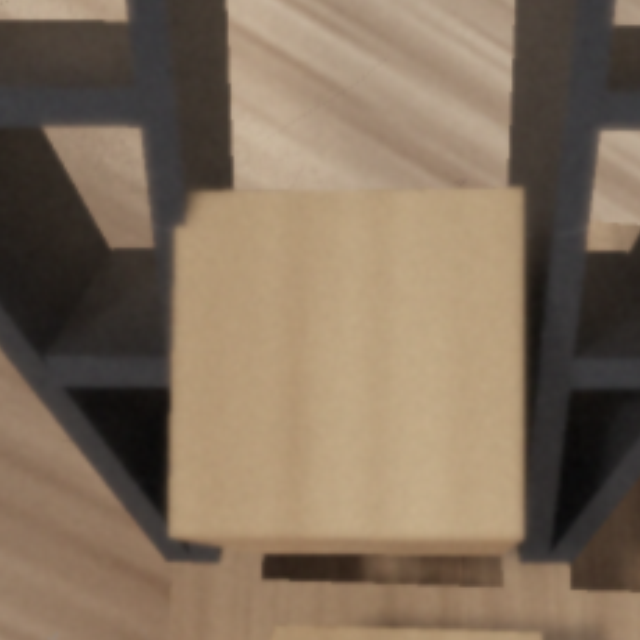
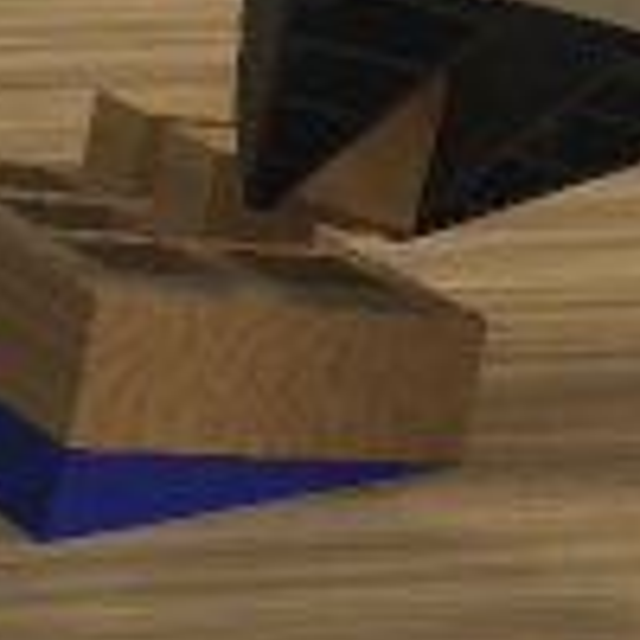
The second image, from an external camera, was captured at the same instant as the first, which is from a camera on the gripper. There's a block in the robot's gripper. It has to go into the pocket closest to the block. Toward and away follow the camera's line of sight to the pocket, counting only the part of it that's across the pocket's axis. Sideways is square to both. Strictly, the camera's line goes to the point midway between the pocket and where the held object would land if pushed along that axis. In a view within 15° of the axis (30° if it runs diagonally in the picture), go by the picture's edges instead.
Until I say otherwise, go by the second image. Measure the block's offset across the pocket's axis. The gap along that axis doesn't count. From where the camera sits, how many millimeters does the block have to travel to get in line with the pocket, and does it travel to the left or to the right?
1.3 mm, to the left
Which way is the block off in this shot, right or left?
It's off to the right.
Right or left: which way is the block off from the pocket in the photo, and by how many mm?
Right, 1.3 mm
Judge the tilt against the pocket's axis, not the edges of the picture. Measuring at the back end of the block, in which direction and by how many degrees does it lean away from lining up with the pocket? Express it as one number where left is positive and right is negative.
-4°
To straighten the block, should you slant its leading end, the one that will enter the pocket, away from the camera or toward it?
away
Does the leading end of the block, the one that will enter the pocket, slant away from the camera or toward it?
toward
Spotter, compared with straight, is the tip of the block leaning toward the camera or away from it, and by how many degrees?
Toward the camera, 17°
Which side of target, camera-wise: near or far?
Far.
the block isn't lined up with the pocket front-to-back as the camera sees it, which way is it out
back, away from the camera
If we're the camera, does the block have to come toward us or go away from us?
toward us
